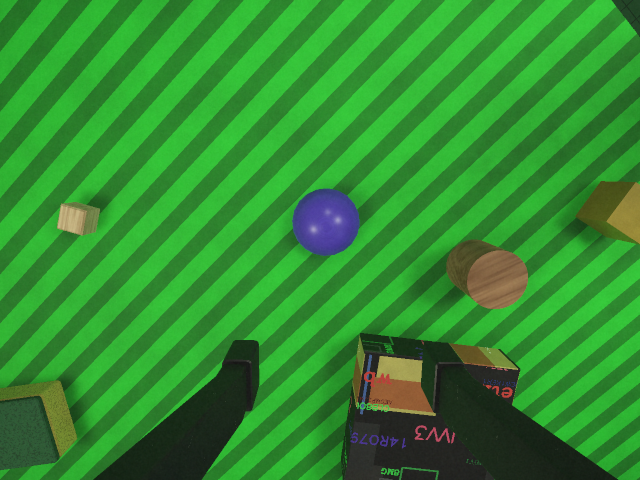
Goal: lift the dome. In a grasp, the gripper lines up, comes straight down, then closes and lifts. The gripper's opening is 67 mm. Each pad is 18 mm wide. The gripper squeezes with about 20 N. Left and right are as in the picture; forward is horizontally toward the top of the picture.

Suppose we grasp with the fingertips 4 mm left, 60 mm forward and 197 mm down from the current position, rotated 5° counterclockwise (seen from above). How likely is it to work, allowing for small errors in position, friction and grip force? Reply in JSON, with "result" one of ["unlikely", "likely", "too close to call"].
{"result": "unlikely"}
